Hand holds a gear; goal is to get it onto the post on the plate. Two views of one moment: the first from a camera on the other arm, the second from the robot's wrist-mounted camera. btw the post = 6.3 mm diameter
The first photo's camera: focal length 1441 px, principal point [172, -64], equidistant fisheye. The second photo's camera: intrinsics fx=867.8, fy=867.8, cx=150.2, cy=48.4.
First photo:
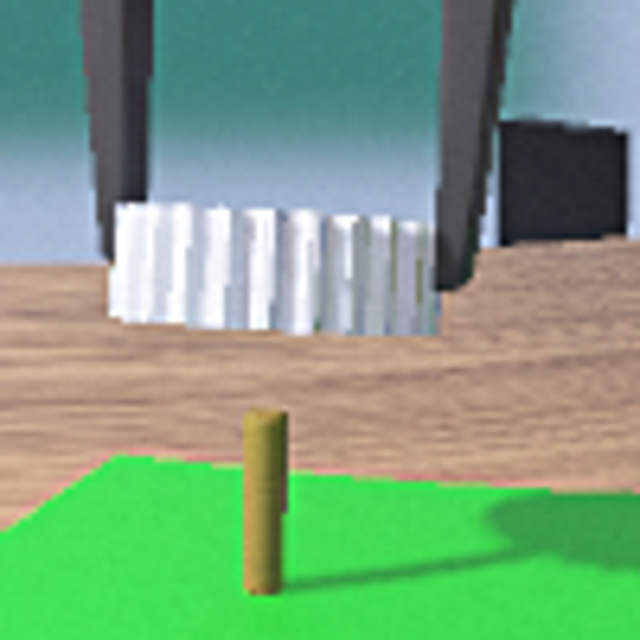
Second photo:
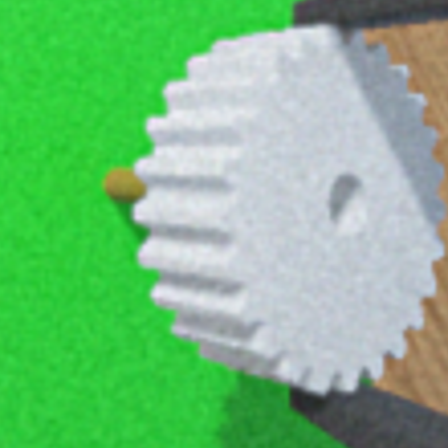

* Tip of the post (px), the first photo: [266, 412]
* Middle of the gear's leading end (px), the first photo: [274, 326]
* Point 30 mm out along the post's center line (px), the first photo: [268, 210]
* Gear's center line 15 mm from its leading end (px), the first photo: [280, 225]
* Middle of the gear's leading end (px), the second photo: [259, 198]
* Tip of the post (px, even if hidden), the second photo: [199, 193]
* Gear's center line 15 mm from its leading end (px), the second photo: [343, 203]
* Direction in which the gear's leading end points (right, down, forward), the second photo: [-0.64, 0.09, 0.76]
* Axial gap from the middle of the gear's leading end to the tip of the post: 12 mm
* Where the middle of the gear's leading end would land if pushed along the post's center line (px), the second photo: [213, 193]
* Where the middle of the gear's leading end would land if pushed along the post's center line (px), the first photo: [273, 408]

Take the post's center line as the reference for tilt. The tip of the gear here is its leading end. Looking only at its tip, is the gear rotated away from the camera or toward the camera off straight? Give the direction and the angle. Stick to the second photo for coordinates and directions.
Toward the camera, 11°

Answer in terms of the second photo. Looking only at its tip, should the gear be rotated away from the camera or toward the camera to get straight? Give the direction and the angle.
Away from the camera, 11°

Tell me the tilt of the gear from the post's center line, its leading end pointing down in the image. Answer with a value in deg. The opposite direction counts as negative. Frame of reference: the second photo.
+2

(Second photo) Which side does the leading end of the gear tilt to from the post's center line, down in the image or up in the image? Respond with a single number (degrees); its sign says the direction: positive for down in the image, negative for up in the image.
+2

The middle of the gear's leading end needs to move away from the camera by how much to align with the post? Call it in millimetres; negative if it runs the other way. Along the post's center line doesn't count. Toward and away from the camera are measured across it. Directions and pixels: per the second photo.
-3

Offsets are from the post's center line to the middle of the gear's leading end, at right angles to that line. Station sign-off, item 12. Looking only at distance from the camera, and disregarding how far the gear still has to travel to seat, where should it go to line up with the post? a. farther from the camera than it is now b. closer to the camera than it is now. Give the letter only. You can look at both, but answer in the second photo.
b
